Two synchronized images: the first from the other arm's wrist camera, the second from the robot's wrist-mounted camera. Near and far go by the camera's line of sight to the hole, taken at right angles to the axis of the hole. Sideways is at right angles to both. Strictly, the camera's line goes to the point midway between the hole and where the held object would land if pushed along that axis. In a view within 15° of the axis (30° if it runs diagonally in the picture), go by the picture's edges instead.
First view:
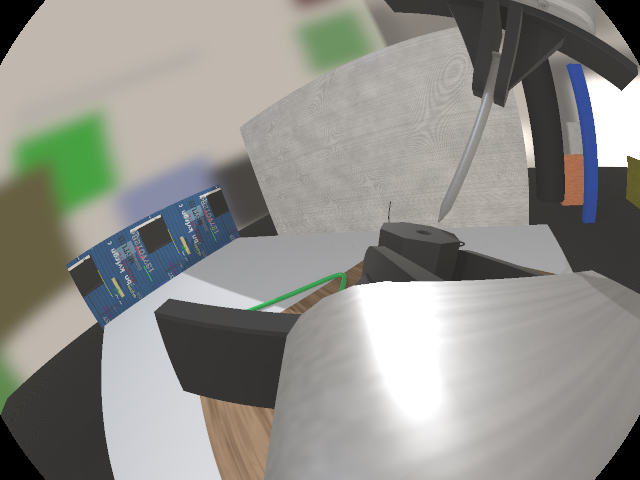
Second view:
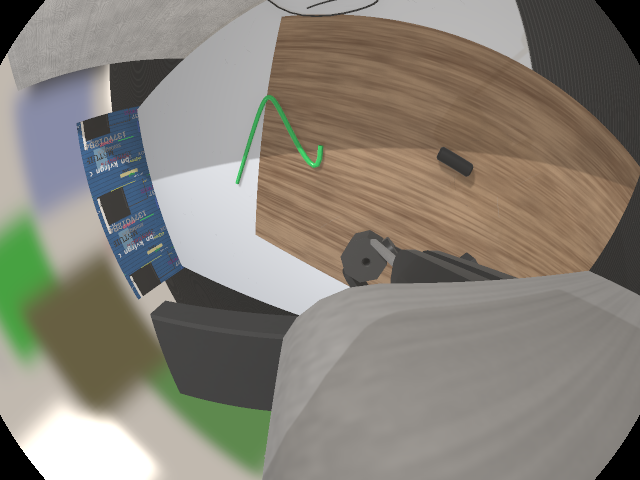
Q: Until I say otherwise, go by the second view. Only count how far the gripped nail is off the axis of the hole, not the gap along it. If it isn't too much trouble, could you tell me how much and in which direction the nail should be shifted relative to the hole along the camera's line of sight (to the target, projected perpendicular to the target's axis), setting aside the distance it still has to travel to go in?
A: 16.3 mm away from the camera
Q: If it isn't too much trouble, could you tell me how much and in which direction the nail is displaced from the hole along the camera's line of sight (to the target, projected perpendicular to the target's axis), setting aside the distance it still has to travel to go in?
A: 16.3 mm toward the camera
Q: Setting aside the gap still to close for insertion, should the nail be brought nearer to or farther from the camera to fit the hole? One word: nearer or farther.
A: farther
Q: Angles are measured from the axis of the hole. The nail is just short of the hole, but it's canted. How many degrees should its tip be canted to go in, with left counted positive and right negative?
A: -18°
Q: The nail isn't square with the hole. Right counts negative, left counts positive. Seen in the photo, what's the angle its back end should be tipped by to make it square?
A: 18°
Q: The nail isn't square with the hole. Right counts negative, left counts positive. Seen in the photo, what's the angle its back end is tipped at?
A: -18°
